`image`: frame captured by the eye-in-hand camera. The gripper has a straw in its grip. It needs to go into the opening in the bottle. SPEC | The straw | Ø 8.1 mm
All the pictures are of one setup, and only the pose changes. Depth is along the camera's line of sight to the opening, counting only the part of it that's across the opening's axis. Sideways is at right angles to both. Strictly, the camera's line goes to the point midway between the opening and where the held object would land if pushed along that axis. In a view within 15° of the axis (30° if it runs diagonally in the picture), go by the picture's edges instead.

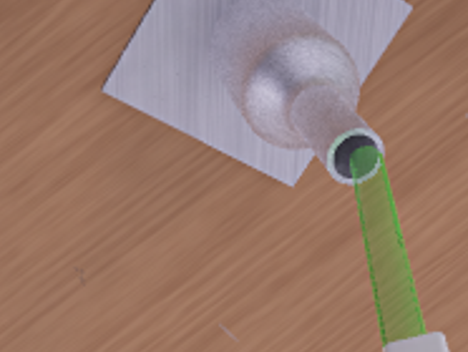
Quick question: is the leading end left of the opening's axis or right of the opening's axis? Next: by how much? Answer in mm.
1.3 mm right
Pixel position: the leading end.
(366, 161)
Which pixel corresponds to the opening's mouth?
(355, 156)
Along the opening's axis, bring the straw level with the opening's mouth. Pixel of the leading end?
(361, 154)
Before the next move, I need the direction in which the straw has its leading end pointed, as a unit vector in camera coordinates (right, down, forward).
[-0.08, -0.54, 0.84]
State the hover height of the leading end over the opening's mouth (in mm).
3.7

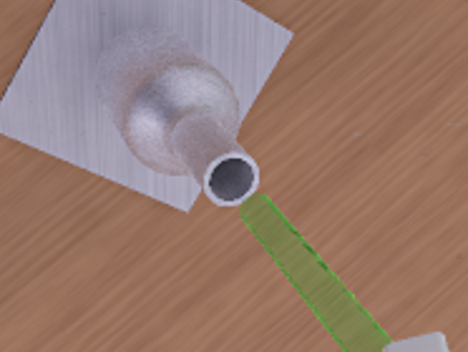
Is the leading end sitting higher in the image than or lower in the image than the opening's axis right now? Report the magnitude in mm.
0.0 mm
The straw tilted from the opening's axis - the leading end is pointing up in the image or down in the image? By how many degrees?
0°
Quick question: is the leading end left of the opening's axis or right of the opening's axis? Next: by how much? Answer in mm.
0.0 mm
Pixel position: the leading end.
(255, 208)
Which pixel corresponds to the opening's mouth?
(231, 179)
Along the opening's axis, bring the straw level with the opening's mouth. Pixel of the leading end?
(231, 179)
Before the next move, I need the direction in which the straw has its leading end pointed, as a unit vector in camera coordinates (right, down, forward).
[-0.42, -0.41, 0.81]
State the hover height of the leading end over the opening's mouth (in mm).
17.7

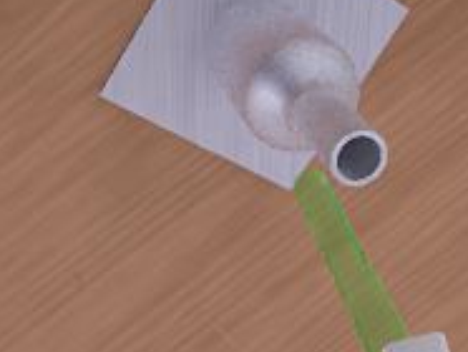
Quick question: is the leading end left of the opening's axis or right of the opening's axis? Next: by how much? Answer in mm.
13.1 mm left
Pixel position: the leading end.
(309, 184)
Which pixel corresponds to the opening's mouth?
(359, 158)
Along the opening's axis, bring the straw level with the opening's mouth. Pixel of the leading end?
(307, 181)
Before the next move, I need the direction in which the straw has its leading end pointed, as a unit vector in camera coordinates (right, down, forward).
[-0.26, -0.48, 0.84]
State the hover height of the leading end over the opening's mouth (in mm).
1.5

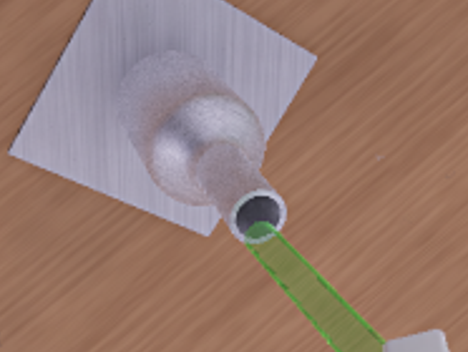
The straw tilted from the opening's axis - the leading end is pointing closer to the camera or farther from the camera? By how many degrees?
4° farther
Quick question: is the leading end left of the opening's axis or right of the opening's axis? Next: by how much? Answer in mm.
2.5 mm left
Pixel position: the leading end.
(260, 237)
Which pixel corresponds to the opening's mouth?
(258, 217)
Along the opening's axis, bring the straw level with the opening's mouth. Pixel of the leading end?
(249, 222)
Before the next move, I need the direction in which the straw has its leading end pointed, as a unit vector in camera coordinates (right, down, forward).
[-0.41, -0.33, 0.85]
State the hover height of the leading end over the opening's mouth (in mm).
8.1

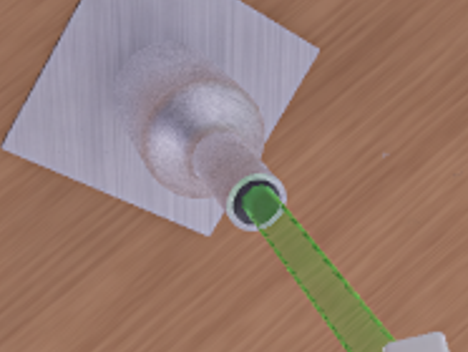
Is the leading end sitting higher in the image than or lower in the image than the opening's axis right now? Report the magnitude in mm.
0.8 mm higher
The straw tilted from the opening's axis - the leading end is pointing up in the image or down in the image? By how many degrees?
3° up
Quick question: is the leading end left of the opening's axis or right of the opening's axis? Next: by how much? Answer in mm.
0.2 mm right
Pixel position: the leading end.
(258, 200)
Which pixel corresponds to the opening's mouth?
(256, 202)
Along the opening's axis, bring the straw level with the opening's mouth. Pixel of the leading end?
(257, 199)
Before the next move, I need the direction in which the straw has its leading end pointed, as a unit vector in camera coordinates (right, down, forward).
[-0.41, -0.43, 0.81]
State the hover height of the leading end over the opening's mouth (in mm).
0.9

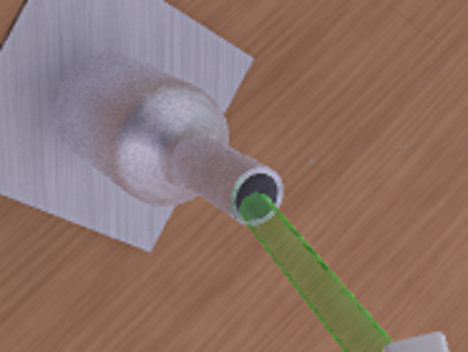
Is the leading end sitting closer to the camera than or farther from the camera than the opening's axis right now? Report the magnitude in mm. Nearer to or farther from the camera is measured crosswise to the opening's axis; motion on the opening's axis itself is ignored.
0.8 mm closer
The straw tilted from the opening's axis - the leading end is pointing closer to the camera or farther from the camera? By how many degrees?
7° farther
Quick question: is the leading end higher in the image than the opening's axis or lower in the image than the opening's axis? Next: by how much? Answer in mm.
2.6 mm lower
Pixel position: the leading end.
(255, 208)
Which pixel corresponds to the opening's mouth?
(257, 196)
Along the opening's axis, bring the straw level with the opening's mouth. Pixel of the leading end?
(249, 204)
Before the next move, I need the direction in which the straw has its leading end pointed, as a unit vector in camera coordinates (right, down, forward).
[-0.42, -0.41, 0.81]
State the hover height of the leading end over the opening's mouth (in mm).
2.8

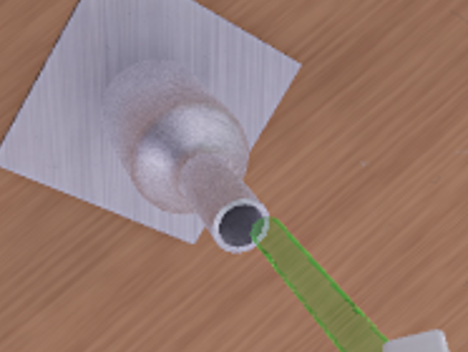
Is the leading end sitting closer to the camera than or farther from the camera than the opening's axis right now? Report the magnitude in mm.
0.1 mm closer
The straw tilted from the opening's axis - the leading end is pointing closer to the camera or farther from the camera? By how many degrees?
5° farther
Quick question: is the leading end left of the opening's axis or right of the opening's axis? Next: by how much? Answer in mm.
3.9 mm right
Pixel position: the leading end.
(266, 232)
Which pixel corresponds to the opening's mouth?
(241, 225)
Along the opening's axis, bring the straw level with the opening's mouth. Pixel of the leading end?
(254, 216)
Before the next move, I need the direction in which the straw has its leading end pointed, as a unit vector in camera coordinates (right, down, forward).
[-0.39, -0.34, 0.86]
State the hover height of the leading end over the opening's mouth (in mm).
9.2

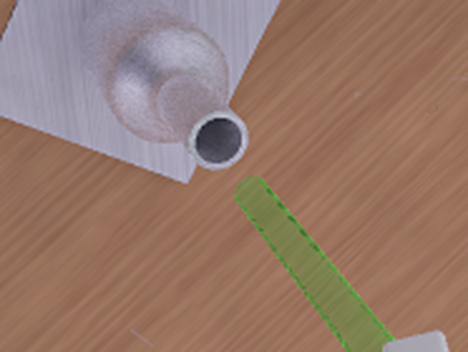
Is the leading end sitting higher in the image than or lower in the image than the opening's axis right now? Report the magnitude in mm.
7.9 mm lower
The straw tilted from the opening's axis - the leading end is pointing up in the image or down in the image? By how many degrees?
3° up
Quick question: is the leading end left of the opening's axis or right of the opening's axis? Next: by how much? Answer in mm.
2.8 mm right
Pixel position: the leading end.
(250, 191)
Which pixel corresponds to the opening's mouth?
(218, 140)
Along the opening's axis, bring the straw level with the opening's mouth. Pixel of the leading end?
(231, 169)
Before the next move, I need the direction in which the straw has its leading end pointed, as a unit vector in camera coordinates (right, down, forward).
[-0.43, -0.45, 0.78]
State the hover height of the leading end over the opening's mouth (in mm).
13.8
